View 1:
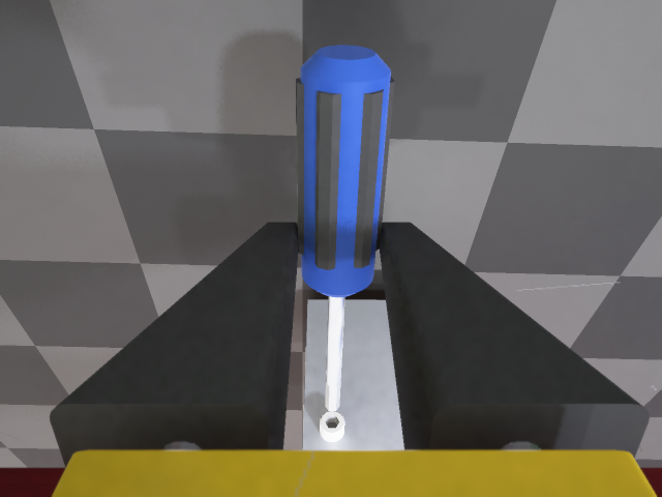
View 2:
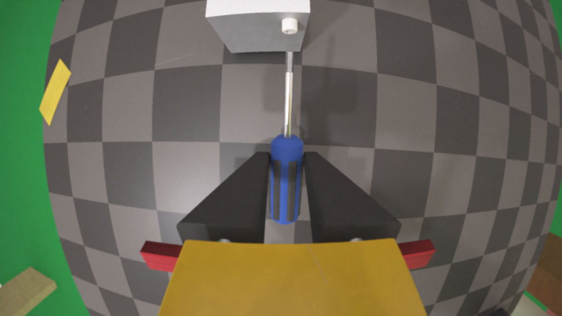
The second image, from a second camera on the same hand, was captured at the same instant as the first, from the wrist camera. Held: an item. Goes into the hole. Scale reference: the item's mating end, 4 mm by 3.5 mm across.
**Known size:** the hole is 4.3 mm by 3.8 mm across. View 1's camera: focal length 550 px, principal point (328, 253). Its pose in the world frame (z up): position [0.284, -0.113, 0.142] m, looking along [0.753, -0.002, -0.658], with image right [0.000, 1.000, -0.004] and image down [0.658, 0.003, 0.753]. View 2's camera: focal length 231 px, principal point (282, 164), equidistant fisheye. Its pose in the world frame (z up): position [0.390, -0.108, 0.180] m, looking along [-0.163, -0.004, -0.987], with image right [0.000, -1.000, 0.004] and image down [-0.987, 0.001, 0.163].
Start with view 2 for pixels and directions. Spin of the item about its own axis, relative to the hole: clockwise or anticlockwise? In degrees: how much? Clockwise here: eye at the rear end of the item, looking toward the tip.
anticlockwise, 0.2°
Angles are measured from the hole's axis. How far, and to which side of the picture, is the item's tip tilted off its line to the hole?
1.9° to the right
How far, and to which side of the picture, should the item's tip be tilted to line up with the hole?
1.9° to the left
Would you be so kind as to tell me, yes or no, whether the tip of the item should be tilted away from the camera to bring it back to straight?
Yes
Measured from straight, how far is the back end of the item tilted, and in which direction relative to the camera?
15.1°, away from the camera
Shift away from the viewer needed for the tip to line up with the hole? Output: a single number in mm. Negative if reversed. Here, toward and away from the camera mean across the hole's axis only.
1
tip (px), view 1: (332, 406)
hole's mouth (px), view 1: (332, 421)
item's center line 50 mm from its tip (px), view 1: (338, 255)
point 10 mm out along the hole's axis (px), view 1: (332, 406)
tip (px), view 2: (290, 51)
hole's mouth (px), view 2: (289, 31)
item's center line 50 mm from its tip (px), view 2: (286, 151)
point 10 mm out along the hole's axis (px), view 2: (289, 50)
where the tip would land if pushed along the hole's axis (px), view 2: (289, 31)
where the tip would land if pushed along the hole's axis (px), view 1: (332, 423)
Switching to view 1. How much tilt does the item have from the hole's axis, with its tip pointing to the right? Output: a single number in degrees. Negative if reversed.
-1.1
